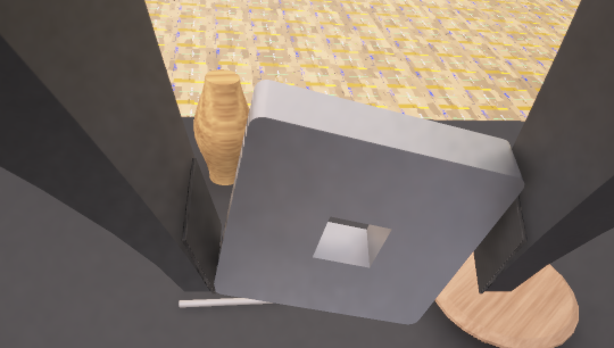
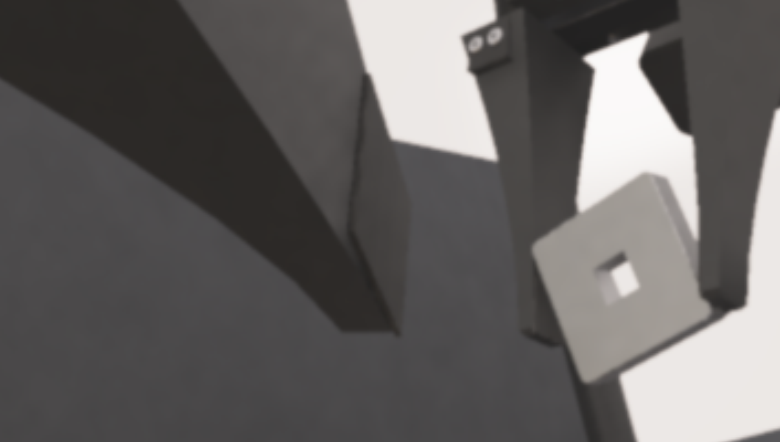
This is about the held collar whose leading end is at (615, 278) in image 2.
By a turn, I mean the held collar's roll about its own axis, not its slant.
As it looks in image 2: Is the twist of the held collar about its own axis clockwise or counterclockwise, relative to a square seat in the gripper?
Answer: counterclockwise

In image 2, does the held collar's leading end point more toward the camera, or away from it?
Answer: toward

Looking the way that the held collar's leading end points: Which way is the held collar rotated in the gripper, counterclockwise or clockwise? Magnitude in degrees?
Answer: 16.2° clockwise
